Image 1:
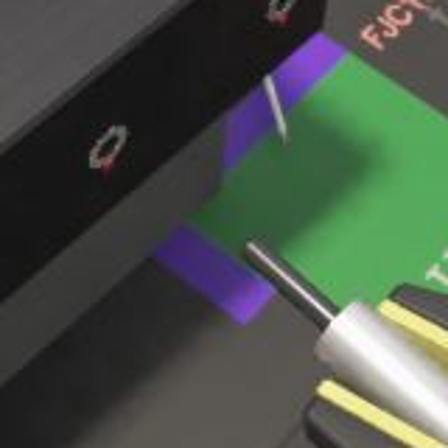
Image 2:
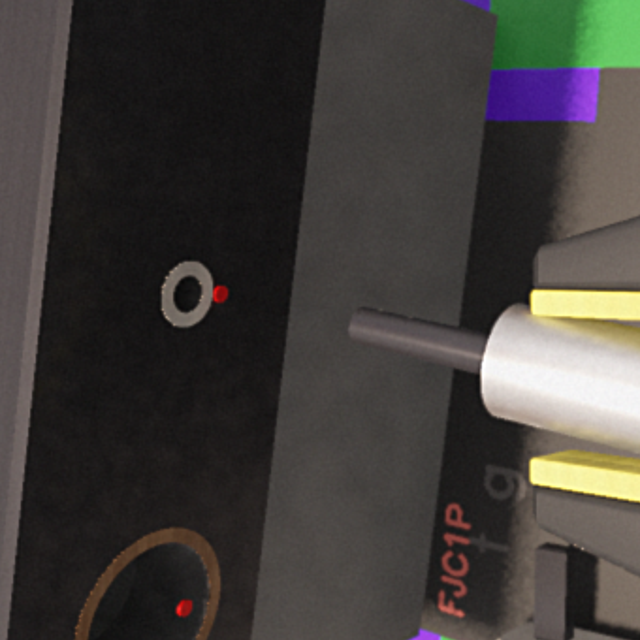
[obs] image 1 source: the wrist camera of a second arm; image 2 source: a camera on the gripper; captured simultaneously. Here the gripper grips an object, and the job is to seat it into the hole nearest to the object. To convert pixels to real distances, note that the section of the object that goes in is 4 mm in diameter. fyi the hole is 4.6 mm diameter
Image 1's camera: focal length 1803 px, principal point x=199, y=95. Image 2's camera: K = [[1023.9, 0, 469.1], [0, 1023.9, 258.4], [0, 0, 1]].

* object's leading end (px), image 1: x=246, y=244
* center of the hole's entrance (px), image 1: x=108, y=147
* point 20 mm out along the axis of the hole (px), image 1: x=205, y=226
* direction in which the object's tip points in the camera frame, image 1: [-0.71, -0.61, 0.34]
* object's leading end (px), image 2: x=356, y=324
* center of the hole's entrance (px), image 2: x=187, y=294
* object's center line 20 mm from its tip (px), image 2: x=528, y=364
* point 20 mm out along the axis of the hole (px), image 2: x=315, y=322
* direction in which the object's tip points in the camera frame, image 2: [-0.86, -0.16, 0.48]
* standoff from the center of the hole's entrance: 27.1 mm
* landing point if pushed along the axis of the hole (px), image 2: x=176, y=284
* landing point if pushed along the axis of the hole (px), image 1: x=113, y=135

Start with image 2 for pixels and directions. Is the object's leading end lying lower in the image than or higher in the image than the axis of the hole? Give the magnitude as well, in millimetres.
0.8 mm higher

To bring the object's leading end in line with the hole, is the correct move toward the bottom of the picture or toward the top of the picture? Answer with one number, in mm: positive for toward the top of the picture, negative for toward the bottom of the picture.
-0.8

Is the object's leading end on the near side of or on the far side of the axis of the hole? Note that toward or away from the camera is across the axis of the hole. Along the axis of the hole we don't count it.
near side

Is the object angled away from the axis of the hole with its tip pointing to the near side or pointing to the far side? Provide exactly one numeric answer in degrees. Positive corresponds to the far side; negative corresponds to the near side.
-3

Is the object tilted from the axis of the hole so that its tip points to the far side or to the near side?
near side

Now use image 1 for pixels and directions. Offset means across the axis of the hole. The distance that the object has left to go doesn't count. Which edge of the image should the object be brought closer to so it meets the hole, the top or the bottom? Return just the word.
bottom
